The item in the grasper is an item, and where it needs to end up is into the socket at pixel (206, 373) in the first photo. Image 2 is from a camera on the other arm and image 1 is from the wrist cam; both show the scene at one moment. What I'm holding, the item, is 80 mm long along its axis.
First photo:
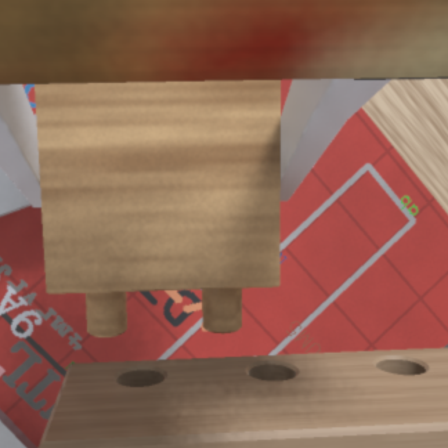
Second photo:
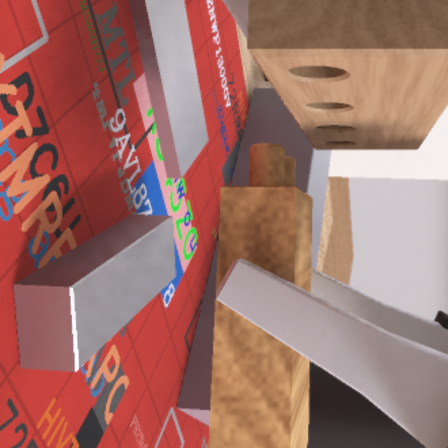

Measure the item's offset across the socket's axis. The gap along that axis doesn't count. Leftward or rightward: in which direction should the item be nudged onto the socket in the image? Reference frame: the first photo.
Rightward
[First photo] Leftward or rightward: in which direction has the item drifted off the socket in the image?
Leftward
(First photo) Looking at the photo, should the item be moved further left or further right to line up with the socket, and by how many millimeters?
Further right, 8.1 mm
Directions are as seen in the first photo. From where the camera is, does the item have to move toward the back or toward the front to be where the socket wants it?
front
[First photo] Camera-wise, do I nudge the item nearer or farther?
nearer
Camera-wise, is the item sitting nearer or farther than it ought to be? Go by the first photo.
farther
